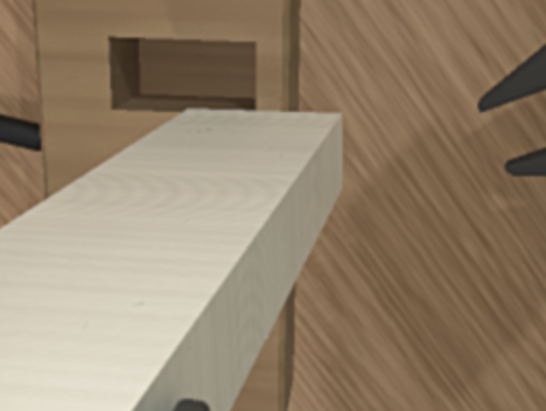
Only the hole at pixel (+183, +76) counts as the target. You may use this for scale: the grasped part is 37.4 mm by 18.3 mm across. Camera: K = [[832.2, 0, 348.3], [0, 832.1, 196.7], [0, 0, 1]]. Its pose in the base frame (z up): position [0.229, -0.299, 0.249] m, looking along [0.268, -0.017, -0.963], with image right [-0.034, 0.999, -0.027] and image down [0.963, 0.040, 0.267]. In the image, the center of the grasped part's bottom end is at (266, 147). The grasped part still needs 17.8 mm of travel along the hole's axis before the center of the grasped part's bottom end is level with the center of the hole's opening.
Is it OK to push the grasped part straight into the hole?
No. Tilt the grasped part's tail end 7° right and 3° up in the image, pivoting on its leading end. Move the grasped part 23 mm left and 15 mm up in the image. Then guide it straight in.
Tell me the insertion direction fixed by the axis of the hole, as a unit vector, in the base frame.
[0.00, 0.00, -1.00]
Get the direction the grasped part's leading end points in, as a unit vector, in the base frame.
[-0.05, 0.12, -0.99]
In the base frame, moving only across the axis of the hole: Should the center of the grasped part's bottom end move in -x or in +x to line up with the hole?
-x
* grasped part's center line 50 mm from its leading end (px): (202, 215)
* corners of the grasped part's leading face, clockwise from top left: (194, 112), (338, 117), (338, 181), (198, 175)
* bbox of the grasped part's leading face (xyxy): [194, 112, 338, 181]
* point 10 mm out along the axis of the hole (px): (174, 81)
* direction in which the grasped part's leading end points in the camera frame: [0.14, -0.31, 0.94]
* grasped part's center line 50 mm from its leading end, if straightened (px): (233, 204)
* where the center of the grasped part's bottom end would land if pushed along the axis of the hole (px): (274, 133)
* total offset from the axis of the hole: 28 mm
